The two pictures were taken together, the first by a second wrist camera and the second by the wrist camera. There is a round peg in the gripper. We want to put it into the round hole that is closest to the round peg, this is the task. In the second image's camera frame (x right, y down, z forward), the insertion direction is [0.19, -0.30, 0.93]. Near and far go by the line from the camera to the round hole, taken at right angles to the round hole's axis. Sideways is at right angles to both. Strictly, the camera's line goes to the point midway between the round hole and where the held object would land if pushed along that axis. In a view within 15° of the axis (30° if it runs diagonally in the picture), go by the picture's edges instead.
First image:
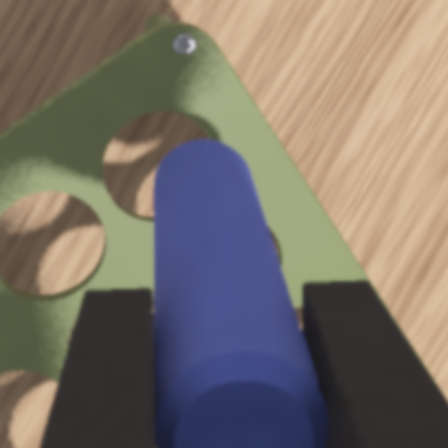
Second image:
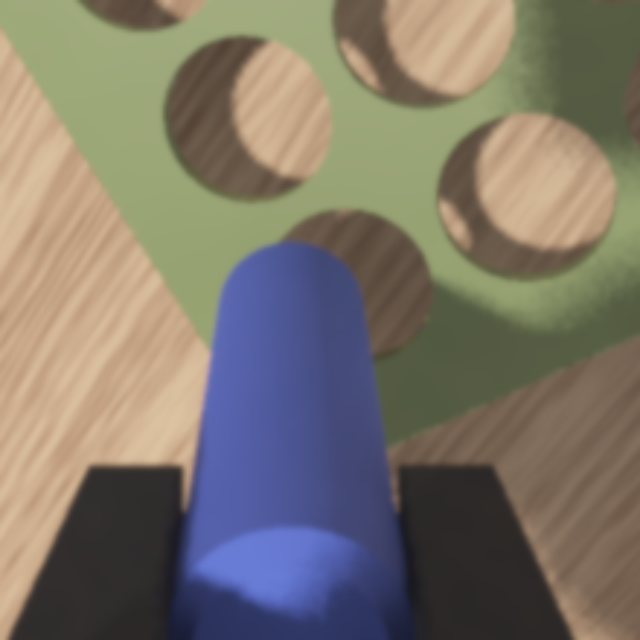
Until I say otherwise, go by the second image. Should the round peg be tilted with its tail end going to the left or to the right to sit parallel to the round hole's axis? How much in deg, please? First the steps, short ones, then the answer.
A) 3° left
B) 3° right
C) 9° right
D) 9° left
Leading end at (290, 305)
50 mm back along its center line: (290, 504)
If it were straight, that would be at (185, 515)
The difference has a component of 91.8 px to the right
At about 11.18 px/mm, that's 91.8 / 11.18 = 8.2 mm
Its tail end leans asin(8.2 / 50) = 9° that way, so its leading end points to the left
So: D
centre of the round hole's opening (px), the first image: (160, 167)
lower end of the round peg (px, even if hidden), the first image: (202, 182)
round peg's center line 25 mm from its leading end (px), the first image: (211, 242)
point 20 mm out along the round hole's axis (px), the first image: (183, 203)
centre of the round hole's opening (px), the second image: (349, 288)
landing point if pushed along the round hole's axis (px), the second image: (303, 280)
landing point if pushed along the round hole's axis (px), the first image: (191, 167)
